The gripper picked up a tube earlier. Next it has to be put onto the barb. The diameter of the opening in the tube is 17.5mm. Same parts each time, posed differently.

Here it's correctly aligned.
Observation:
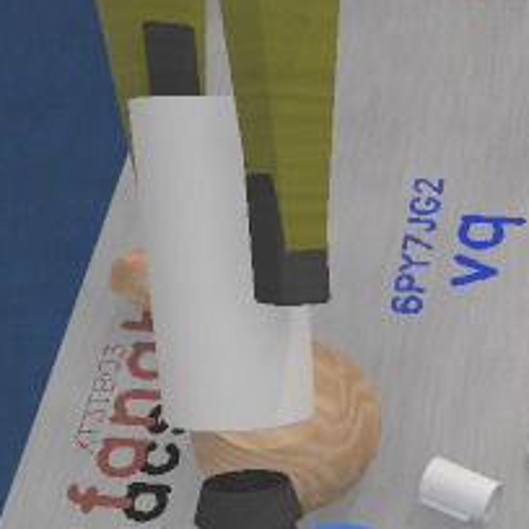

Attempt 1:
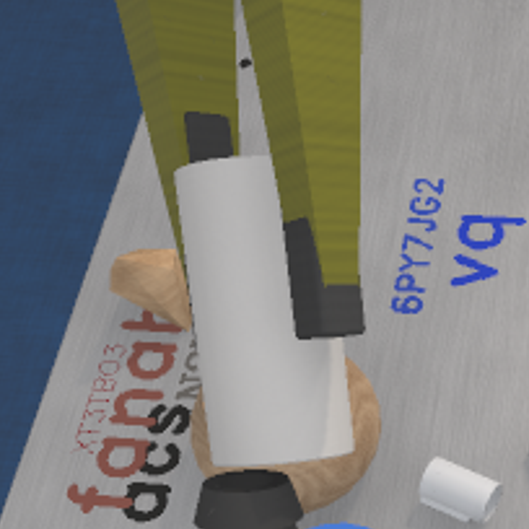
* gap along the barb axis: 2.1 mm

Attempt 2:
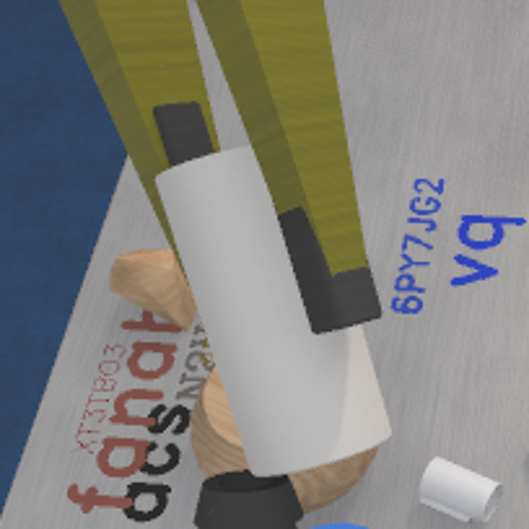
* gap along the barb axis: 4.0 mm

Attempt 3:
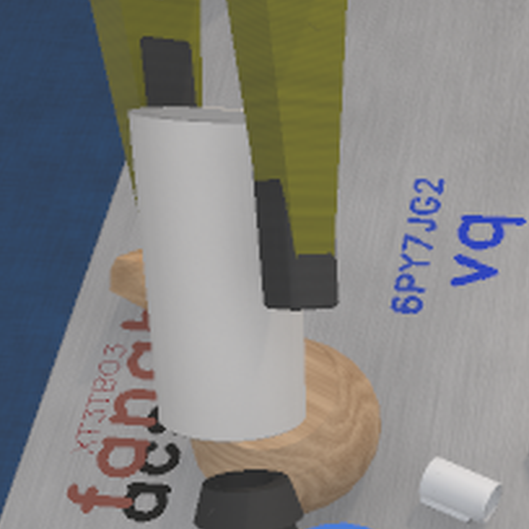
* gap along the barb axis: 9.2 mm

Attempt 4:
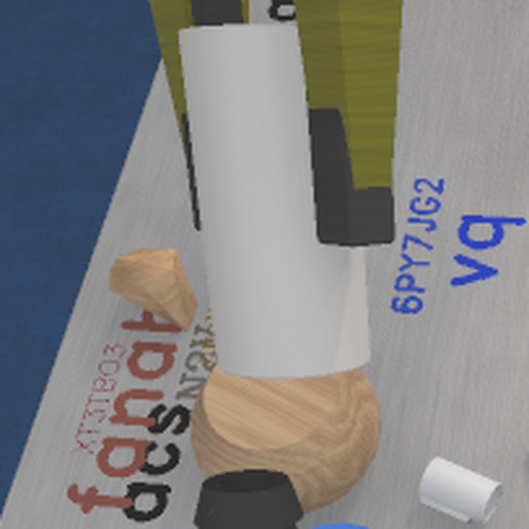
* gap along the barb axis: 18.7 mm
